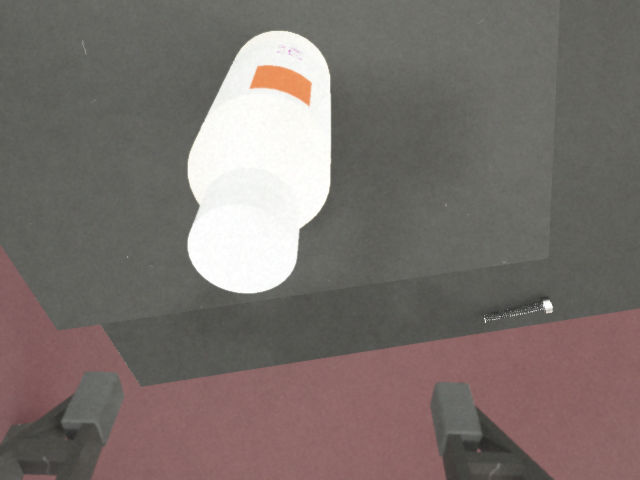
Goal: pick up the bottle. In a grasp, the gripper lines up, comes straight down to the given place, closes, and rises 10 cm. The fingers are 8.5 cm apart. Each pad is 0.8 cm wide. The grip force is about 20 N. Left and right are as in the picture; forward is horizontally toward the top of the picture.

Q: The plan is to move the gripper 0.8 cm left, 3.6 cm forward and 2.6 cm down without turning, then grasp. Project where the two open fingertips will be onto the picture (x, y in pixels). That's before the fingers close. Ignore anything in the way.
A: (95, 222) and (403, 232)

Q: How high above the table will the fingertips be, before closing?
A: 11.9 cm

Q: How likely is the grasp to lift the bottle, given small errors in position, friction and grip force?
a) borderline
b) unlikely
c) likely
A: c

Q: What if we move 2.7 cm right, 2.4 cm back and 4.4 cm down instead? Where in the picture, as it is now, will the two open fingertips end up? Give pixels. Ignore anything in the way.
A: (248, 335) and (480, 342)

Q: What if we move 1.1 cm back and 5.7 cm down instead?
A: (177, 283) and (404, 290)

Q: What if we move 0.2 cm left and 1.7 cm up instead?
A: (92, 439) and (435, 449)
